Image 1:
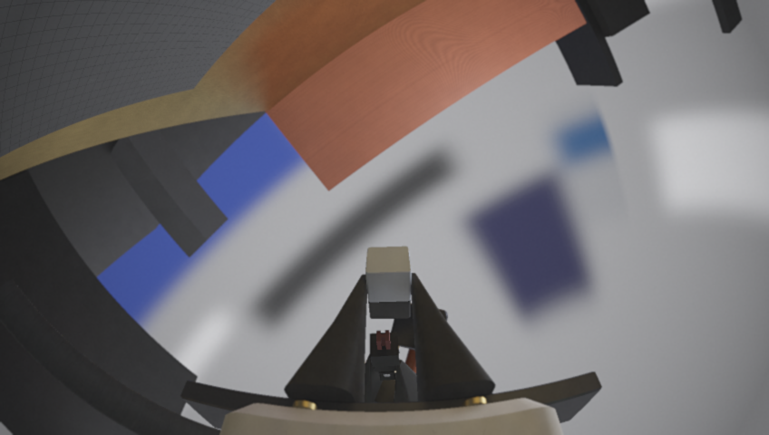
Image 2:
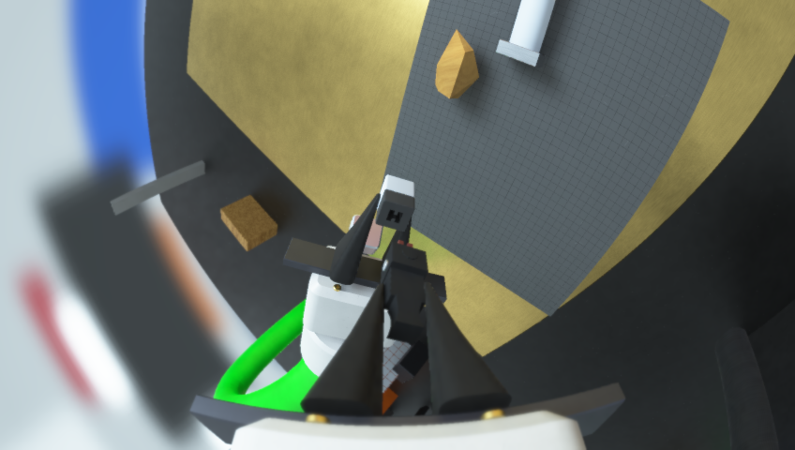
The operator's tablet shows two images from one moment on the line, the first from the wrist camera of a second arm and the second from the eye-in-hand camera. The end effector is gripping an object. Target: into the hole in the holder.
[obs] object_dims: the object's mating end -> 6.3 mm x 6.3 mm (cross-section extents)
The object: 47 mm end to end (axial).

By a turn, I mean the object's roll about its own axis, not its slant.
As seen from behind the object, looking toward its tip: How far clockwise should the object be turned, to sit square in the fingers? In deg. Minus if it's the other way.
-23
